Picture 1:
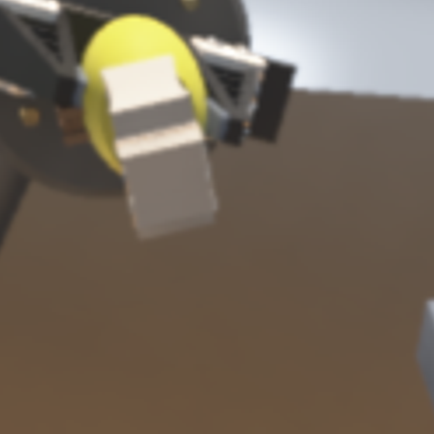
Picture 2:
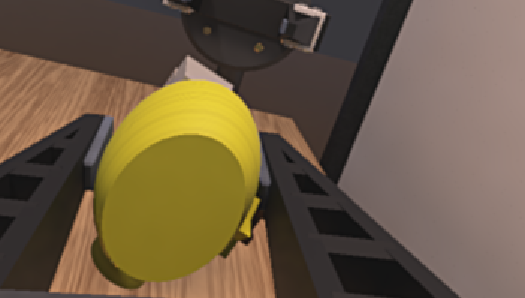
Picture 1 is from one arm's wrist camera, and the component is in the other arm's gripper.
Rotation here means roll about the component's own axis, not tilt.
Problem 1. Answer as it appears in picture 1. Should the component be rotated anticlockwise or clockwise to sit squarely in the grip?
Clockwise
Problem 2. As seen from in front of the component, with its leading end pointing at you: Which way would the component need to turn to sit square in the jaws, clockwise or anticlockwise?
Clockwise
